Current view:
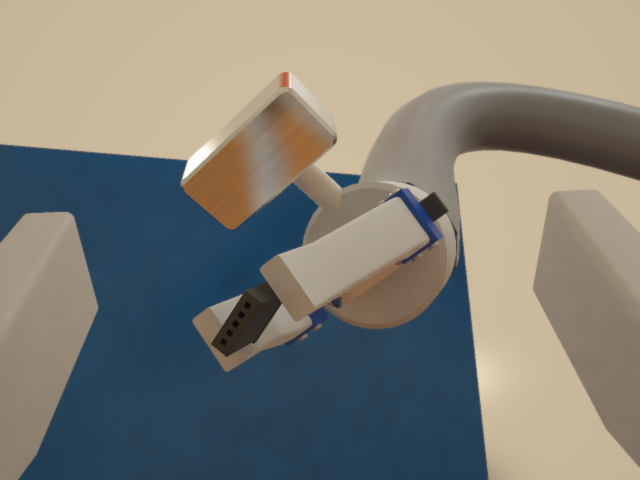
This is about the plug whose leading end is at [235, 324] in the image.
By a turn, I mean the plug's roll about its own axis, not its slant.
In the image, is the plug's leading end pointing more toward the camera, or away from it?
Toward
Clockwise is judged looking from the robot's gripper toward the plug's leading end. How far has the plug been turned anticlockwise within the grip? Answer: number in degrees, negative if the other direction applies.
-19
